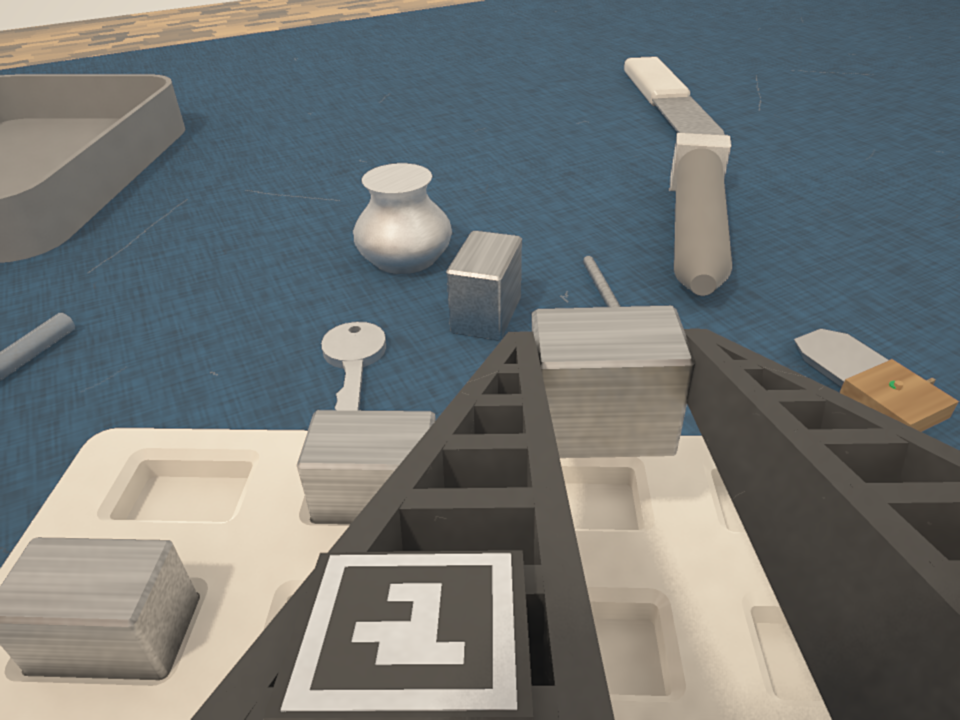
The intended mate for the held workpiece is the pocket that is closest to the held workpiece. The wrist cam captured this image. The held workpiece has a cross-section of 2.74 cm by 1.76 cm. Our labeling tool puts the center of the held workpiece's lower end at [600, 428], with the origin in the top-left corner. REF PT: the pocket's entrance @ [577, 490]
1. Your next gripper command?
Turn the held workpiece 2° clockwise, as seen from its back end. Move the held workpiece 3.4 mm left and 1.7 mm away from the camera. Then slide it straight in.
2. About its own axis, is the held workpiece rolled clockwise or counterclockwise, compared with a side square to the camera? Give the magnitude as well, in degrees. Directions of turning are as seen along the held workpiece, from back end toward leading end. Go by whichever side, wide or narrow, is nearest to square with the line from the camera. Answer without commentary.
Counterclockwise, 11°
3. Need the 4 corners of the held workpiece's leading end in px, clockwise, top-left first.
[534, 402], [656, 400], [672, 455], [539, 458]
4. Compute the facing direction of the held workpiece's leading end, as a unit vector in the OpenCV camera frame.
[0.04, 0.77, 0.63]
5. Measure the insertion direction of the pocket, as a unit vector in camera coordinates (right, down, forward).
[0.02, 0.78, 0.63]
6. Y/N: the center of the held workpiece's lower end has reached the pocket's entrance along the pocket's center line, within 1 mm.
No
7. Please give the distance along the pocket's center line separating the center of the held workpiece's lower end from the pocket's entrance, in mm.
21.7 mm
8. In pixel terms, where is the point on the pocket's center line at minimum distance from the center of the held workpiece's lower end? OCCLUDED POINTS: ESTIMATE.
[584, 420]
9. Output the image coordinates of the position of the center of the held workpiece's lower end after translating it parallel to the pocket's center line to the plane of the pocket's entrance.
[592, 498]
